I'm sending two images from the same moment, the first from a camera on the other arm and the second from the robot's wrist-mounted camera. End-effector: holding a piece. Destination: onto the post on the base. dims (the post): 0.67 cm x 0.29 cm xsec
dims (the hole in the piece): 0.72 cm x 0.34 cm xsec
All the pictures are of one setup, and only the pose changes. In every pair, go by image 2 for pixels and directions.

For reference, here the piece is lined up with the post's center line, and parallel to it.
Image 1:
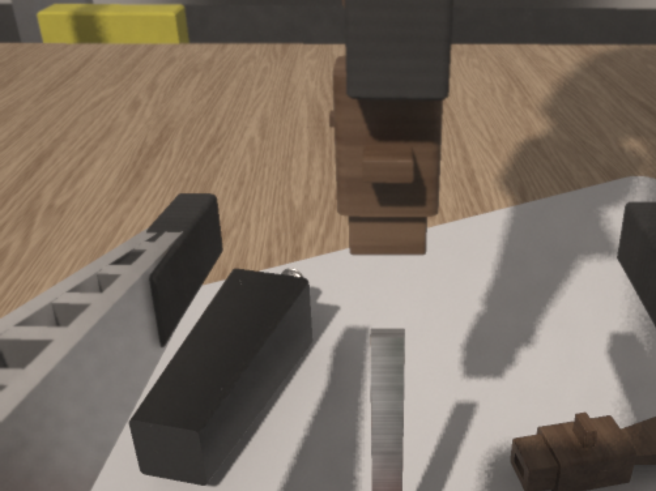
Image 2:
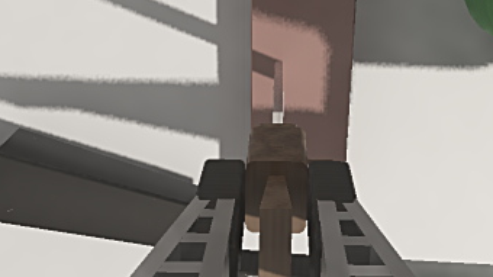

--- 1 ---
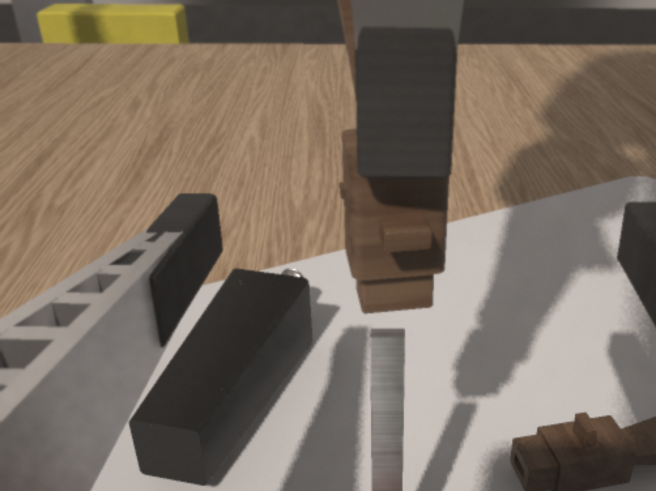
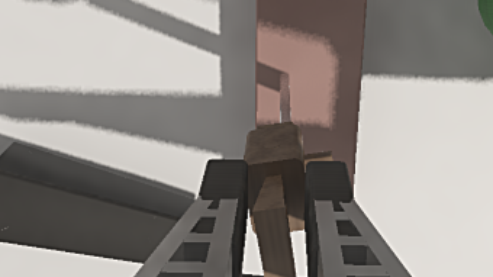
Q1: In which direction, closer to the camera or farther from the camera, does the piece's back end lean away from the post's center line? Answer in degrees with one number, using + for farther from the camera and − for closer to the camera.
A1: 0
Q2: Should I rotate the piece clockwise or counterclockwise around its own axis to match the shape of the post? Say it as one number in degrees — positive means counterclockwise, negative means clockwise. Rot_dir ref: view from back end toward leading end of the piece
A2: -10
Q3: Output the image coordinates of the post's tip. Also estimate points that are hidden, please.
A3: (285, 143)
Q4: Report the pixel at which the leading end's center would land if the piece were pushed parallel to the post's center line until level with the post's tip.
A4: (278, 139)
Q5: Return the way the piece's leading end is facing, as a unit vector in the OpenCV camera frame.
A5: [0.01, -0.44, 0.90]

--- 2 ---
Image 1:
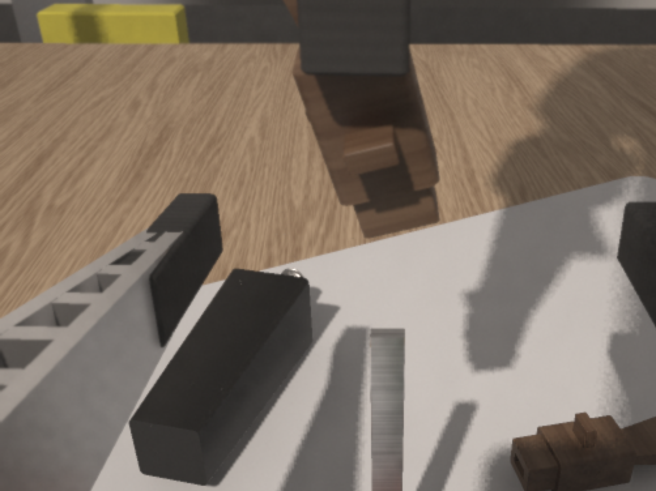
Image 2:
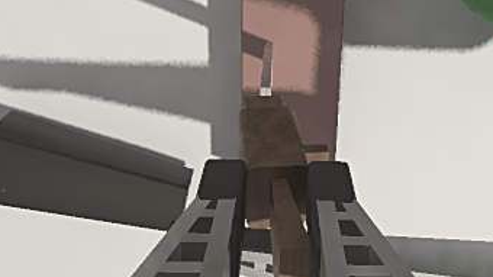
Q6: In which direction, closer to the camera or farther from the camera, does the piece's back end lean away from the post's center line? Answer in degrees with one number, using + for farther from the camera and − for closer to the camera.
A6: 15
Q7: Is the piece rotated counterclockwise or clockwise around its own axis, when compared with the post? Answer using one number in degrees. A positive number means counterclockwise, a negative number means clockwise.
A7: 0
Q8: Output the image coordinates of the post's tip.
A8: (265, 99)
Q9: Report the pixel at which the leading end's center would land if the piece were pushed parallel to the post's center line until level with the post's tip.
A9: (264, 91)
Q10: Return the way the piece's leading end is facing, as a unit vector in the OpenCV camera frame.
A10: [-0.12, -0.65, 0.75]

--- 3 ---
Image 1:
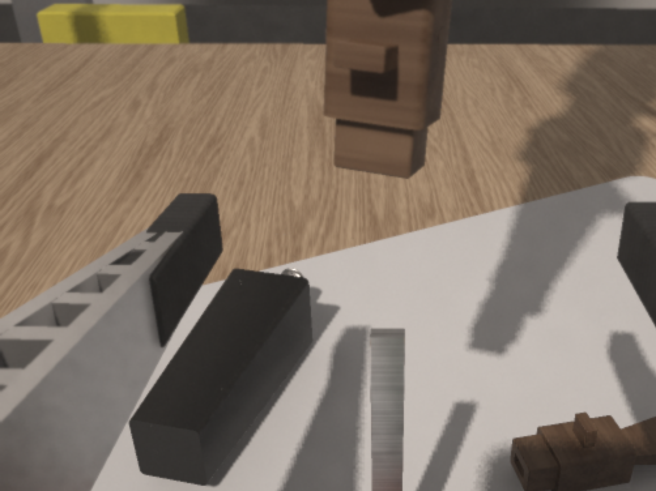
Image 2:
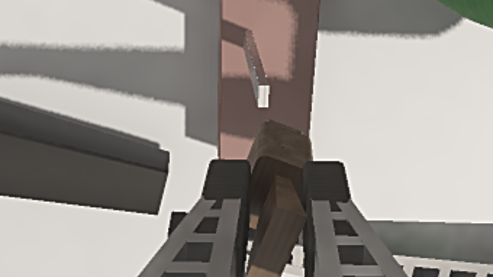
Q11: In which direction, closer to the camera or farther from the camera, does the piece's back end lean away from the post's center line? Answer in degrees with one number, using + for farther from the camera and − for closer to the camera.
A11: -6
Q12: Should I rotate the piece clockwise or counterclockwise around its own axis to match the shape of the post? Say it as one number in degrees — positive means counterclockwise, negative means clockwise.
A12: 18
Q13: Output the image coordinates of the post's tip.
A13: (263, 96)
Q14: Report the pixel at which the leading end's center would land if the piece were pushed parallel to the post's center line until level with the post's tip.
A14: (263, 101)
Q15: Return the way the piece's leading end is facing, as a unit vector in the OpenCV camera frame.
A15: [0.01, -0.44, 0.90]

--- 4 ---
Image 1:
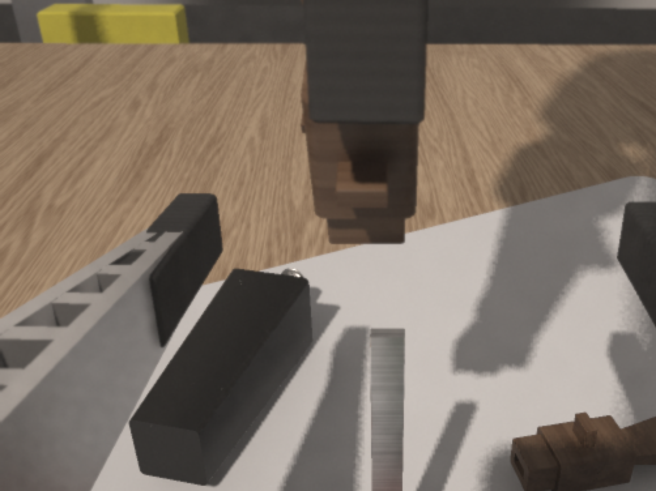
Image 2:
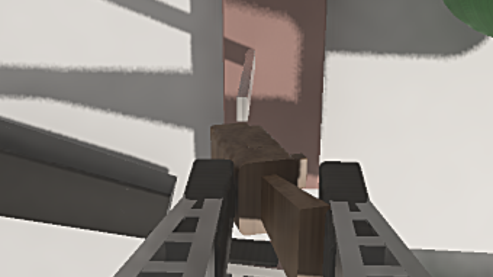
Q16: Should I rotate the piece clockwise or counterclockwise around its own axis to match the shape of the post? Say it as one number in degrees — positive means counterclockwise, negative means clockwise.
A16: 0
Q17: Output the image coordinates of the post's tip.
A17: (242, 109)
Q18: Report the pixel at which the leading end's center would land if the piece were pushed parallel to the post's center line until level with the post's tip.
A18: (234, 121)
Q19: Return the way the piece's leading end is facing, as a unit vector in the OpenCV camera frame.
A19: [-0.32, -0.42, 0.85]
